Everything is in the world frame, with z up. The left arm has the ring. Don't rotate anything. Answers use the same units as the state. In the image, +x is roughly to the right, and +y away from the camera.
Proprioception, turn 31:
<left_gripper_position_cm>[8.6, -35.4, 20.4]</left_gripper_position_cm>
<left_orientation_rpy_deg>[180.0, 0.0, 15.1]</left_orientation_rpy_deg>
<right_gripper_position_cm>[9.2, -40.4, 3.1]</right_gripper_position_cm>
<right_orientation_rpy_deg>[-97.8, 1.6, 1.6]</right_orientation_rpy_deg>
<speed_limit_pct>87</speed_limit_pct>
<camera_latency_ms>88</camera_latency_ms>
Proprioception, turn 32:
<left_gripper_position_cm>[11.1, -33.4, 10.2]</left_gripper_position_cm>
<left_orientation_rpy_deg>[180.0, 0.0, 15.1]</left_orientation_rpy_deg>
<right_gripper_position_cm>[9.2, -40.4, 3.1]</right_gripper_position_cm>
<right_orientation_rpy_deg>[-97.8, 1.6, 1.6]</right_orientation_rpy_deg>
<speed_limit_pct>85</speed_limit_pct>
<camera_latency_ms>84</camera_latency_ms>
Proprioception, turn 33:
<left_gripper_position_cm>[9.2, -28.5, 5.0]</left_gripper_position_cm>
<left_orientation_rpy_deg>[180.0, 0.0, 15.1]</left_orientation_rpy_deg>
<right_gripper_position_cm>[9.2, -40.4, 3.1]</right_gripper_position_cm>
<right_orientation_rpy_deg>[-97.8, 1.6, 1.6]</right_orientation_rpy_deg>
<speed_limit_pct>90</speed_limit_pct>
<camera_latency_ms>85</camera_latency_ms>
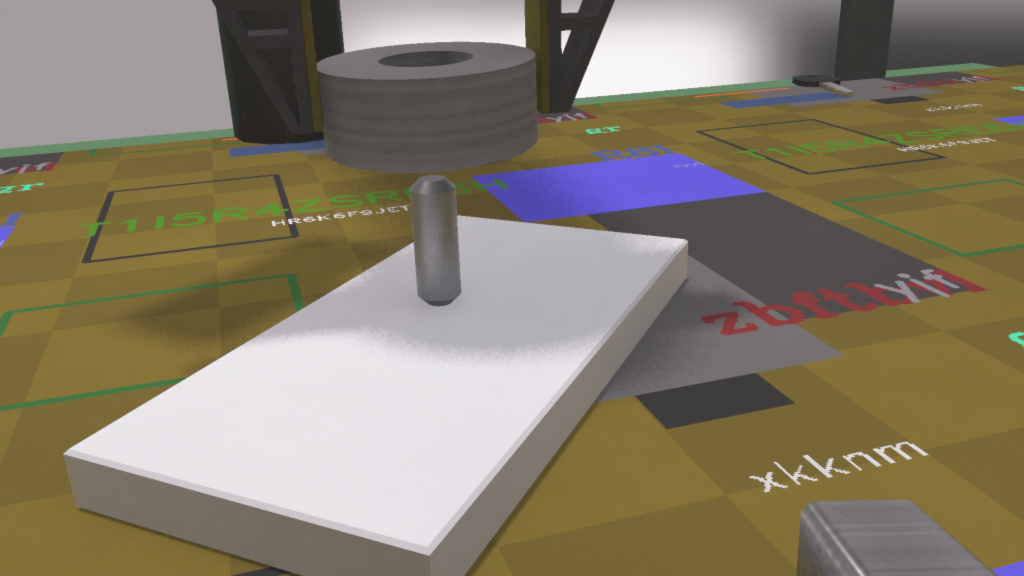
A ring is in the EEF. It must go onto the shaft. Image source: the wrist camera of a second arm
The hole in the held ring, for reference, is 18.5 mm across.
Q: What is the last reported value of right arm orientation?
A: [-97.8, 1.6, 1.6]

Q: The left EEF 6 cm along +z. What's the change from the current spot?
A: [0.0, 0.0, 6.0]

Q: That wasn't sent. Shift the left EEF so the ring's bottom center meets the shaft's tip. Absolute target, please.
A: [9.2, -28.6, 4.3]
